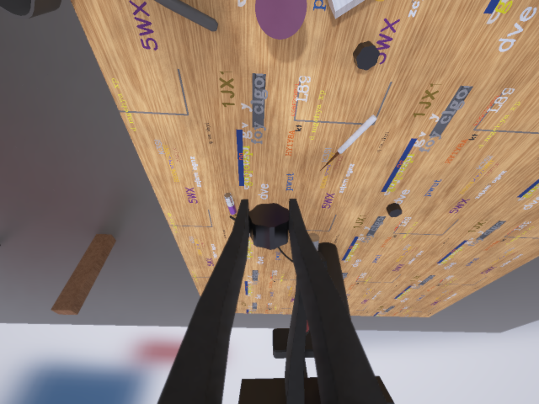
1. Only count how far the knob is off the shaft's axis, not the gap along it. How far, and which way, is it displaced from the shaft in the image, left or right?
28.2 mm left

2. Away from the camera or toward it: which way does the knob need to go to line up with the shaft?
away

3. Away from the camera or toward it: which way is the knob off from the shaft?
toward

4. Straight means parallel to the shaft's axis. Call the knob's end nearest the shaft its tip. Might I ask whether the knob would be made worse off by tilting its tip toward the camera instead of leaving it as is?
Yes

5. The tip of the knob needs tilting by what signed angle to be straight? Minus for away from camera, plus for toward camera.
-4°
